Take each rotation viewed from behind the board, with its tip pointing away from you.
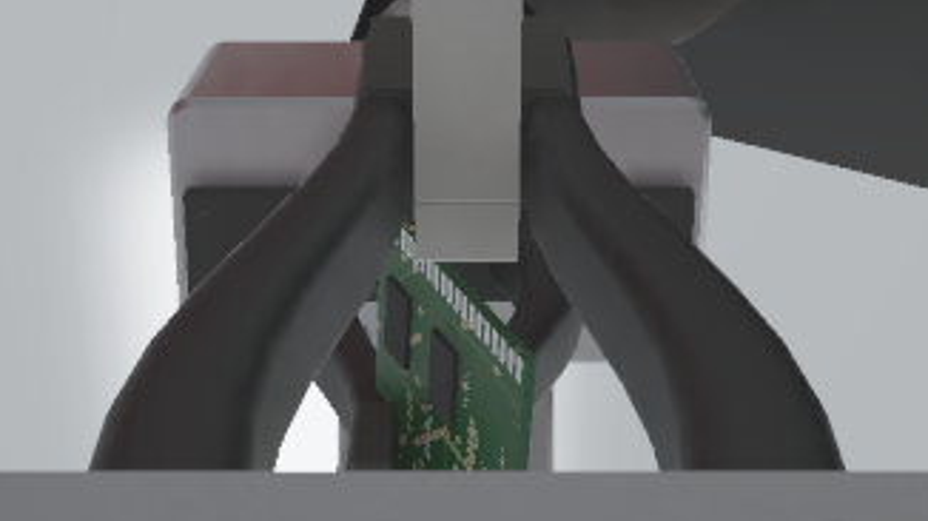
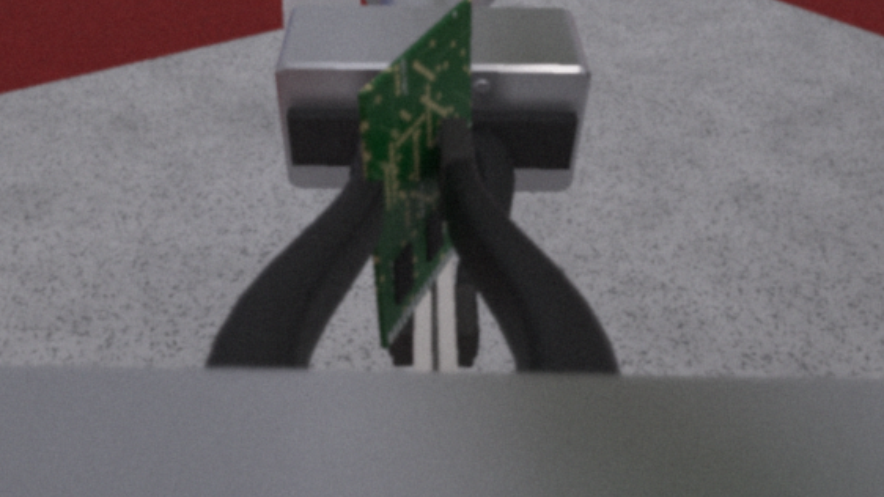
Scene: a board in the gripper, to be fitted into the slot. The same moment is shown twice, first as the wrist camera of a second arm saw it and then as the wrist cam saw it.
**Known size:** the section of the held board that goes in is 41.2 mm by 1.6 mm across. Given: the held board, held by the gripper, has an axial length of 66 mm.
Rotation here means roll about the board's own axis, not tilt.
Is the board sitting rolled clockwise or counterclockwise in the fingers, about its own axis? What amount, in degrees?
29 degrees clockwise
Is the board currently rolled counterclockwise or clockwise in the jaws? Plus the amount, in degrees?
29 degrees clockwise
